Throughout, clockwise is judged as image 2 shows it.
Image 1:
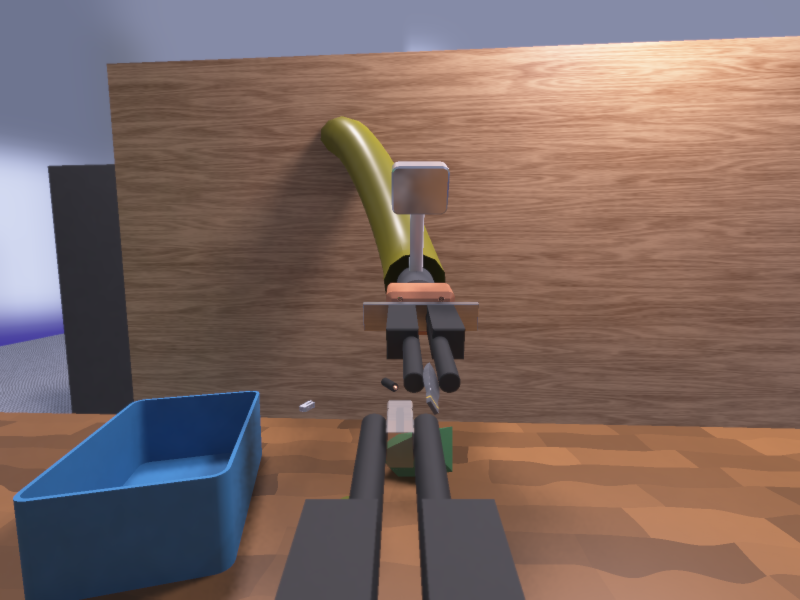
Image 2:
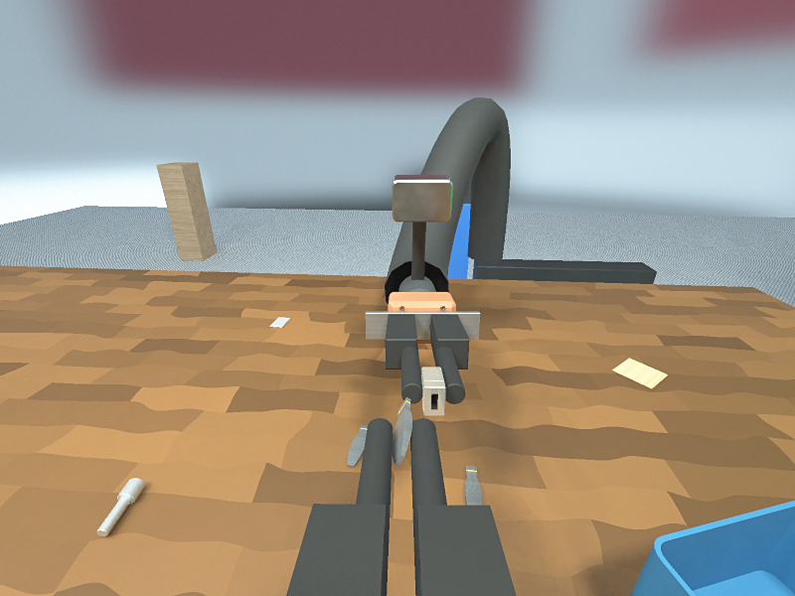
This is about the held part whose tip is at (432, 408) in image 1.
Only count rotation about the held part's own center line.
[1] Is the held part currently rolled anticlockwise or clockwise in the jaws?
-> Clockwise
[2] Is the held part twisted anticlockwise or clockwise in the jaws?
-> Clockwise
